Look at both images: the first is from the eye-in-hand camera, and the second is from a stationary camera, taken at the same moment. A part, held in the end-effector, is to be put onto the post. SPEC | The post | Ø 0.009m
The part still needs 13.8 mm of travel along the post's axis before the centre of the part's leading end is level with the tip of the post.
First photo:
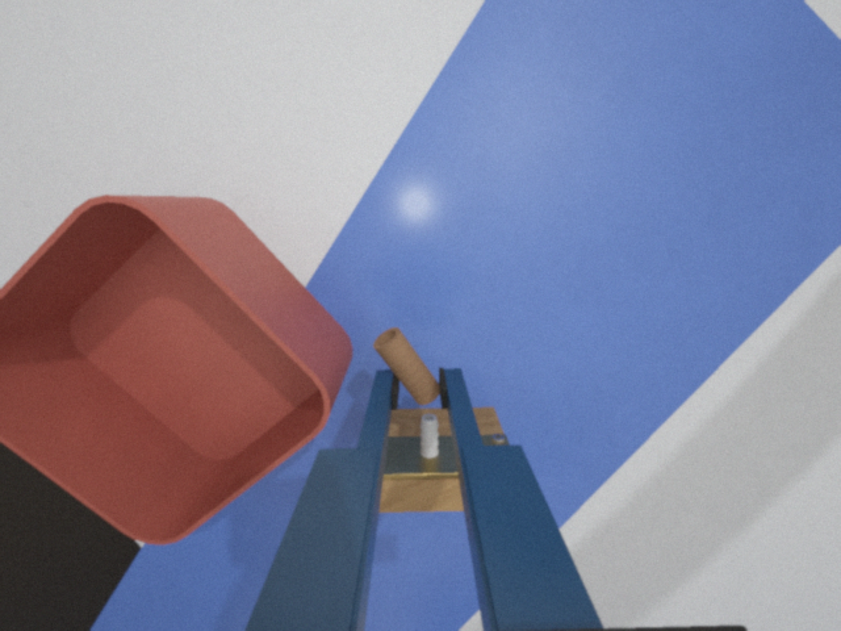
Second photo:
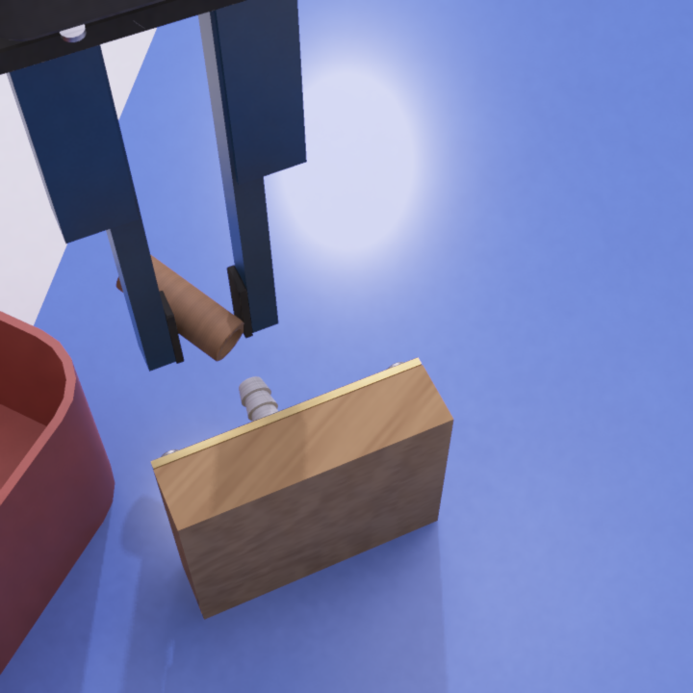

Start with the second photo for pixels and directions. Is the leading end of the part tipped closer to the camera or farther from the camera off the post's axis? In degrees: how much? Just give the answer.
17° farther

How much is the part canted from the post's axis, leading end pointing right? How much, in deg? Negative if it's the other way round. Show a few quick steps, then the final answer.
Leading end at (231, 342)
20 mm back along its center line: (176, 302)
If it were straight, that would be at (206, 290)
The difference has a component of 32.2 px left
At about 3.47 px/mm, that's 32.2 / 3.47 = 9.3 mm
Its back end leans asin(9.3 / 20) = 28° that way, so its leading end points right
Answer: 28

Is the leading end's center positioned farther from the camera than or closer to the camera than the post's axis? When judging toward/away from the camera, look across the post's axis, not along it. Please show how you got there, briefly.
The second photo: leading end at (231, 342), post at (250, 384)
The first photo: leading end at (428, 394), post at (429, 417)
Let g be the gap along the axis, d the offset away from the second photo's camera, and s the offset to the right in the second photo
s ≈ 0.2 mm
In the second photo it looks 13.1 mm out along the axis: 0.87 g - 0.5 d = 13.1
In the first photo it looks 10.6 mm out along the axis: 0.85 g + 0.52 d - 0.07 s = 10.6
Solving: g = 13.8 mm, d = -2.2 mm
Answer: closer
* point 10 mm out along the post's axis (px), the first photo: (428, 399)
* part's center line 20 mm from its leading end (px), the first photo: (406, 364)
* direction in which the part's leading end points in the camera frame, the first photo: [0.51, 0.75, 0.42]
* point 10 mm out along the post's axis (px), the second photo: (237, 356)
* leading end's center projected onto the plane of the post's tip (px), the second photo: (249, 380)
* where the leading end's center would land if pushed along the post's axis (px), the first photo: (428, 420)
